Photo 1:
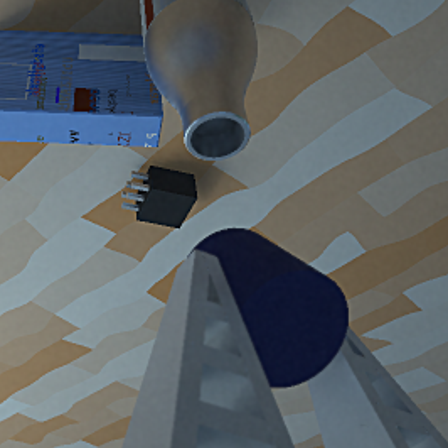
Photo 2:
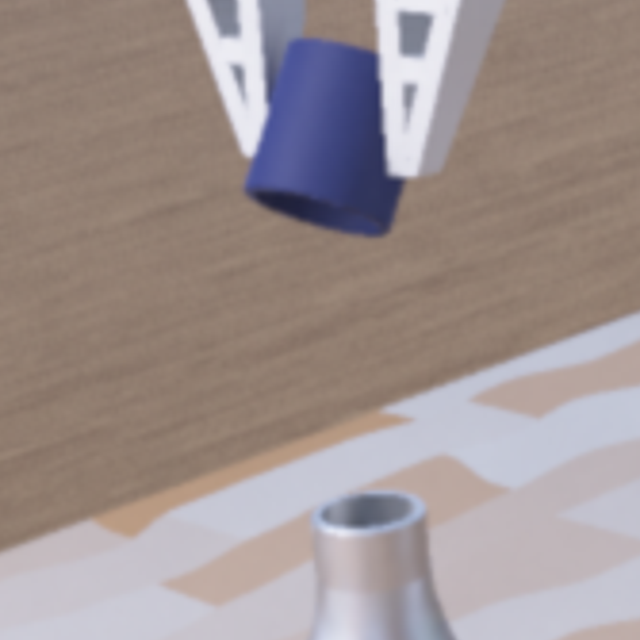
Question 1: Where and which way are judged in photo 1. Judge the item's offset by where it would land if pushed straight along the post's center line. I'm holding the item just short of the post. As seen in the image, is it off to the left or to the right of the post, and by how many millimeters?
To the left, 3.4 mm
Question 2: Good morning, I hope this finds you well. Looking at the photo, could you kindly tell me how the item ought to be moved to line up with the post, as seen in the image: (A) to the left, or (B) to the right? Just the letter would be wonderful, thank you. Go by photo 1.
B
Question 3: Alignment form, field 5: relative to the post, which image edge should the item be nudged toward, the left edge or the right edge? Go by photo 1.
Right edge
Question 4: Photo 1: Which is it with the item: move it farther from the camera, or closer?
Move it farther from the camera, 2.8 mm.
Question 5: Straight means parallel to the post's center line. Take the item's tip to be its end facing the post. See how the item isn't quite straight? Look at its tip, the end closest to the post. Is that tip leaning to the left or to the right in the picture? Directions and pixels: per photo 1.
Left
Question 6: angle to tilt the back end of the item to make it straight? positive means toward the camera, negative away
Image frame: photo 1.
-26°
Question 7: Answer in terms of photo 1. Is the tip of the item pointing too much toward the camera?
No
